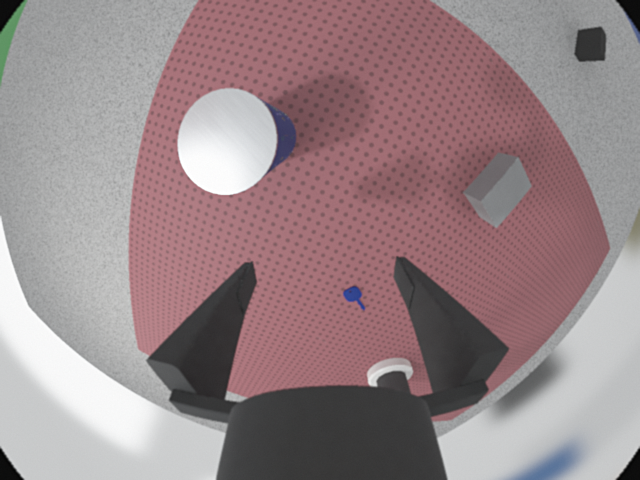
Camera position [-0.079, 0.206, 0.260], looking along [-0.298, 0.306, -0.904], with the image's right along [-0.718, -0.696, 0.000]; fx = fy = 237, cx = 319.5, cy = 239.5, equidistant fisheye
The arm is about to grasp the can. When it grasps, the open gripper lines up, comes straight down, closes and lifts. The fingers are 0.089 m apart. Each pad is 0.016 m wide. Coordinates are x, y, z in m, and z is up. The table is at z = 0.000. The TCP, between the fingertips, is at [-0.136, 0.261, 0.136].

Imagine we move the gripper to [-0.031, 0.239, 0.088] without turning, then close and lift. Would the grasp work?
Yes
